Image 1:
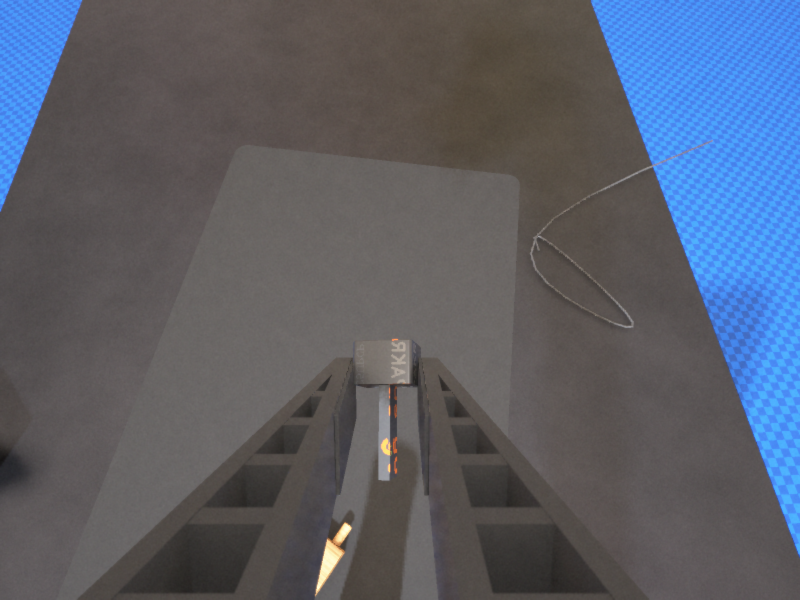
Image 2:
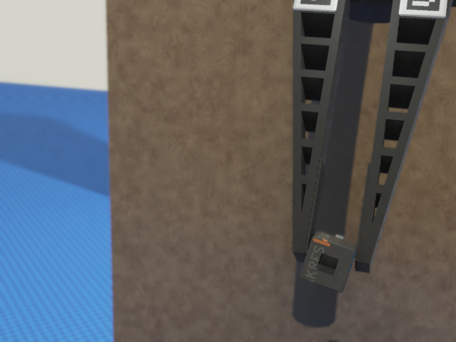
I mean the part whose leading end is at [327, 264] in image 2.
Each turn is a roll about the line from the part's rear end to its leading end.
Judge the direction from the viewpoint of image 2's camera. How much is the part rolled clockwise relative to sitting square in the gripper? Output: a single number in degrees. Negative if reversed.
11
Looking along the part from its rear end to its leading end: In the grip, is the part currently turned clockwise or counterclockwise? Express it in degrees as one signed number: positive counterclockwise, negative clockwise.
11
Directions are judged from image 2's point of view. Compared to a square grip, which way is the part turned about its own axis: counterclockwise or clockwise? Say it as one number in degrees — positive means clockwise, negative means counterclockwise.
11
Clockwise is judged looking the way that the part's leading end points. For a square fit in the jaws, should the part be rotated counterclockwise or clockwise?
Clockwise
